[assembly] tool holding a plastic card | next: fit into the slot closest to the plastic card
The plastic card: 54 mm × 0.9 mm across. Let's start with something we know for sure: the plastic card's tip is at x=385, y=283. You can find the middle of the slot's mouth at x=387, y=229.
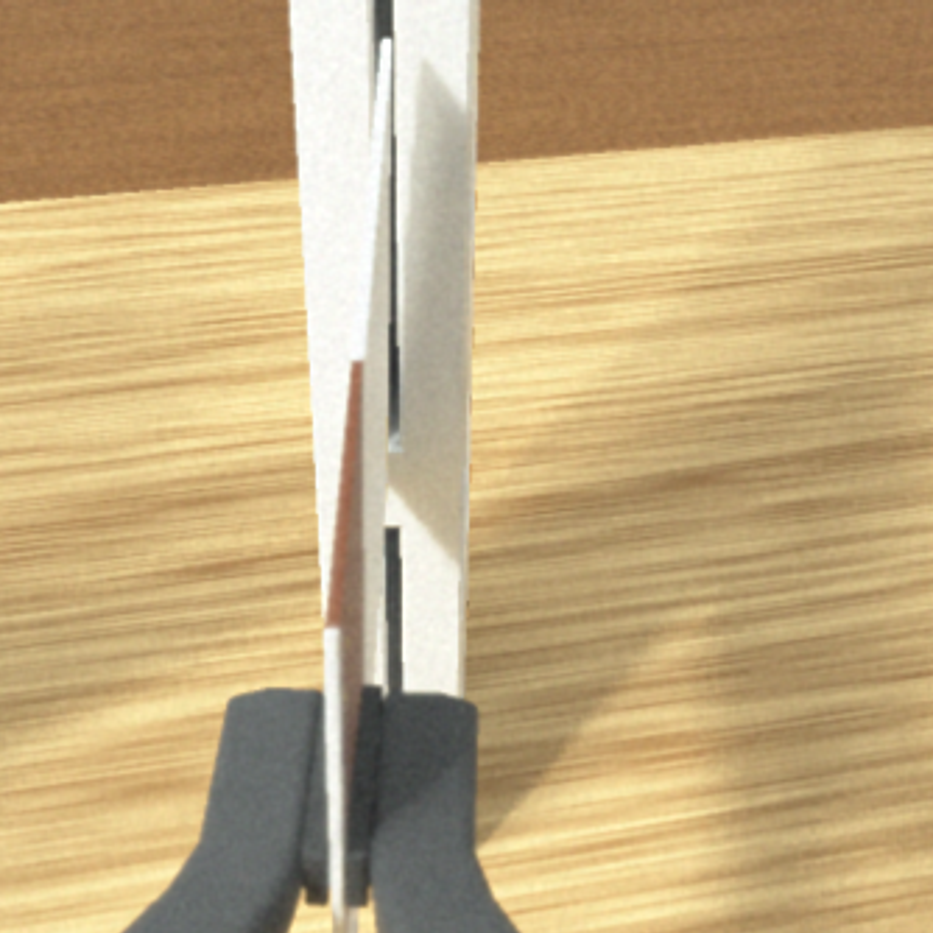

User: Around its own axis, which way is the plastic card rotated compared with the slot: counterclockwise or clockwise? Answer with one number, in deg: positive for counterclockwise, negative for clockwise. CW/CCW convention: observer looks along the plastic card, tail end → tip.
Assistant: -2
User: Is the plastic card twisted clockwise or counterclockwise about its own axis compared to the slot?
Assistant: clockwise
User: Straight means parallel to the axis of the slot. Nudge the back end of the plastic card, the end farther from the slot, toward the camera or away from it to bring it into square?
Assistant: Toward the camera
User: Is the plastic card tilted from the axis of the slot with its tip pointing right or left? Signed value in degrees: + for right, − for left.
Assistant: -2
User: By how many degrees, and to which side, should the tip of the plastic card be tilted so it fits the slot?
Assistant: 2° to the right
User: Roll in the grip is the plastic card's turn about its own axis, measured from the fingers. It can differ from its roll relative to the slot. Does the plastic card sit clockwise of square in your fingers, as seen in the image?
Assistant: Yes
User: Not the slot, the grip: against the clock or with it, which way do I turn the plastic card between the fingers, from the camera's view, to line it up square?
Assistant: against
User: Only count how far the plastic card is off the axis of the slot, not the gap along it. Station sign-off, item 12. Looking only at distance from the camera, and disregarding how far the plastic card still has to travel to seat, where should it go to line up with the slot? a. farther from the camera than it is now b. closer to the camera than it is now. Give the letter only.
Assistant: b
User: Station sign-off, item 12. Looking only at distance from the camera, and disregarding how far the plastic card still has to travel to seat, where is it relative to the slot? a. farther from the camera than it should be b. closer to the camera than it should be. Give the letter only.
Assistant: a
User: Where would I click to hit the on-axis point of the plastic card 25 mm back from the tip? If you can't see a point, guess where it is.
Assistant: x=375, y=416
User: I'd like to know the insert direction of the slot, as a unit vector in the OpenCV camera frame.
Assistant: [0.03, -0.67, 0.74]
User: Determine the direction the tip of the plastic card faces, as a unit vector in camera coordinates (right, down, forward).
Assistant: [0.01, -0.73, 0.68]
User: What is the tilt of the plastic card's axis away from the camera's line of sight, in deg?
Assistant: 31
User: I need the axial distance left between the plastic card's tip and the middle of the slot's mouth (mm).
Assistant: 3.2
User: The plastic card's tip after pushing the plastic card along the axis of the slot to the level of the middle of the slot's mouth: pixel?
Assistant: x=387, y=271
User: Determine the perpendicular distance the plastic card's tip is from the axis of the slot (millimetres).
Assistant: 4.9
